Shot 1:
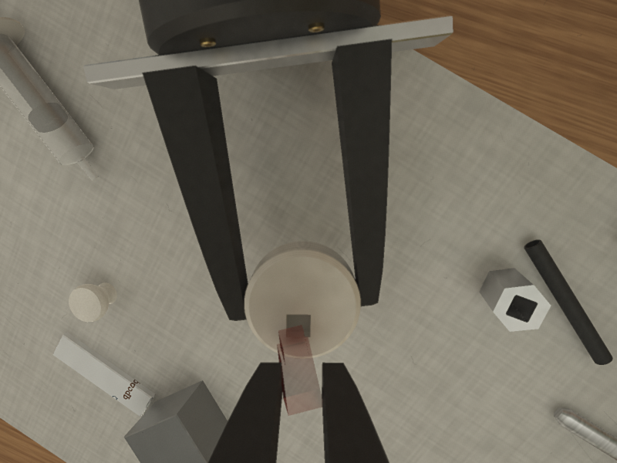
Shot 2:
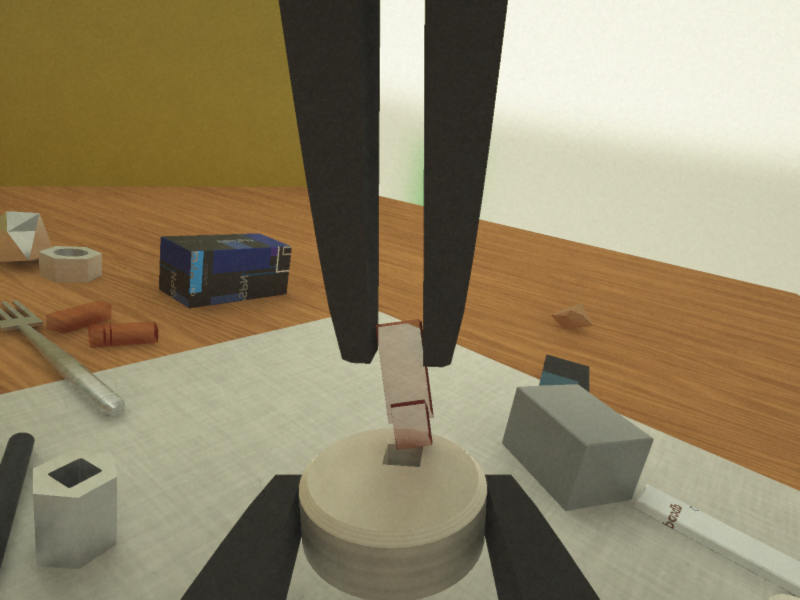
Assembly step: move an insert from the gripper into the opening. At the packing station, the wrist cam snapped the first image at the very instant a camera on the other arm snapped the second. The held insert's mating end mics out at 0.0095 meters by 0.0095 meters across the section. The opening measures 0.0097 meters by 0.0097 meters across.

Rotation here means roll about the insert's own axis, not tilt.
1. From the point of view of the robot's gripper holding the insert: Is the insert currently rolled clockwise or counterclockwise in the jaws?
counterclockwise
